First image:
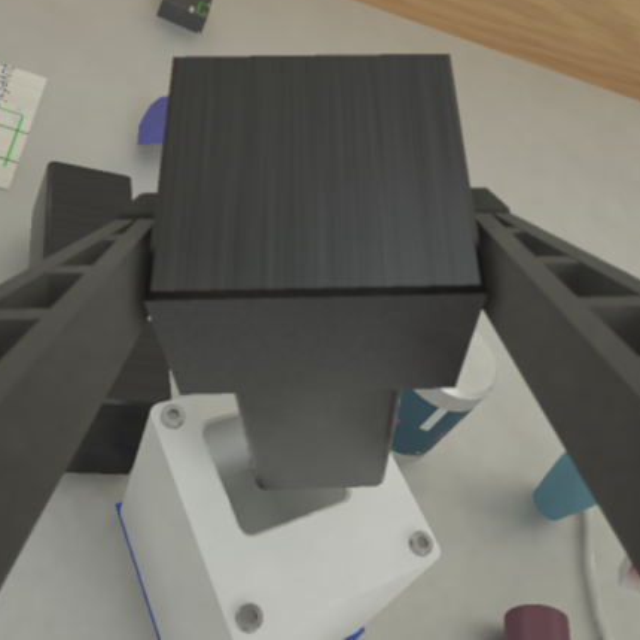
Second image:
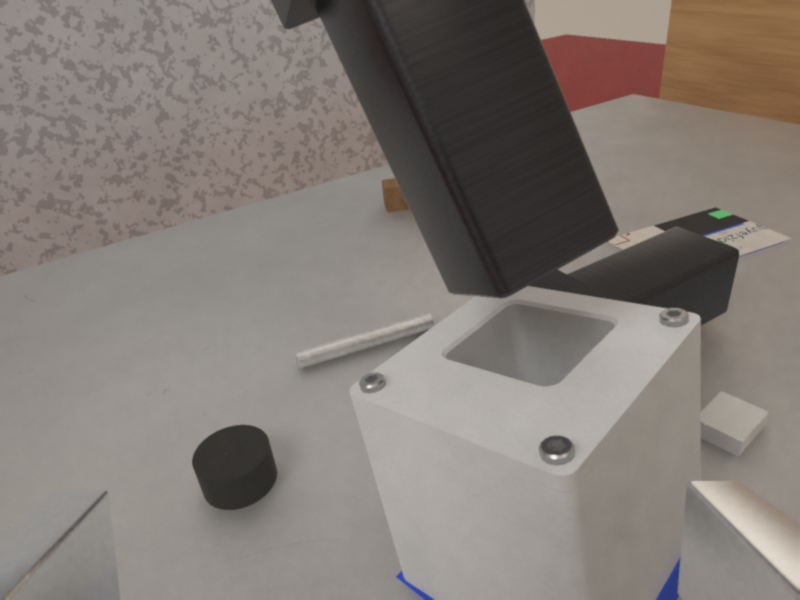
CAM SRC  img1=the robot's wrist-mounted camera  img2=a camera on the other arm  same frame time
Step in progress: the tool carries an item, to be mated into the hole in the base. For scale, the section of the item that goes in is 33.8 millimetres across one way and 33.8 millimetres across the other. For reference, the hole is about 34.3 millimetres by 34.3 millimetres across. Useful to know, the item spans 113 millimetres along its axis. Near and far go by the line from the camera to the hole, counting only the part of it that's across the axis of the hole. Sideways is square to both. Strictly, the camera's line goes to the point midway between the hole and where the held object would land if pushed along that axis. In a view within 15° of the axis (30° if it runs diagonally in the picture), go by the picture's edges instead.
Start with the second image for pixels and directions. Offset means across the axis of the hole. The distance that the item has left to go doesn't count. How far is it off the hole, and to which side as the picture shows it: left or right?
2.5 mm to the right

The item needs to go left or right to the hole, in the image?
Left

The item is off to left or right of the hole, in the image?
Right

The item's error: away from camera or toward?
Toward the camera.

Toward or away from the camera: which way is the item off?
Toward the camera

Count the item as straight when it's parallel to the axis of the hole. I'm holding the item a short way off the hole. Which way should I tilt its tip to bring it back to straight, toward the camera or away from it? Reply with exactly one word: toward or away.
away

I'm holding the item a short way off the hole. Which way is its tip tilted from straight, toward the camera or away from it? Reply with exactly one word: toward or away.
toward

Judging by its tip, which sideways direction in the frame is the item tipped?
Right

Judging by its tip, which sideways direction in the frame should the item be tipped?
Left
